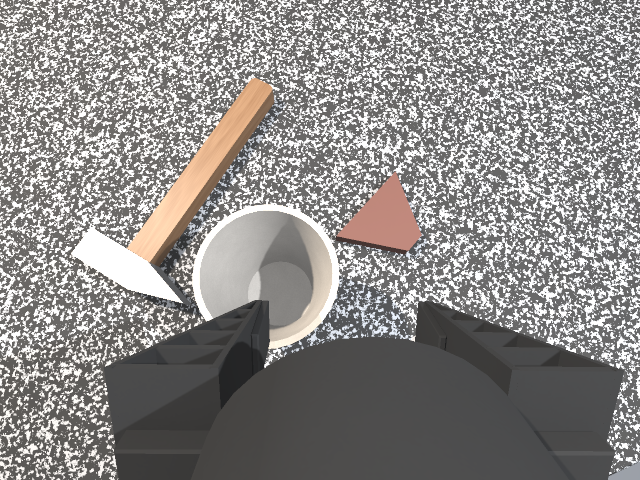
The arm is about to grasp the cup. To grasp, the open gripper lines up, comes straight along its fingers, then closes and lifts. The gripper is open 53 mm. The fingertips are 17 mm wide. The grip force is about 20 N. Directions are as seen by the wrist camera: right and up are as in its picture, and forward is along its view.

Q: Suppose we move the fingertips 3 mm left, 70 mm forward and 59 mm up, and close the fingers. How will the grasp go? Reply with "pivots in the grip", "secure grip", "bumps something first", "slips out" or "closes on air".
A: closes on air
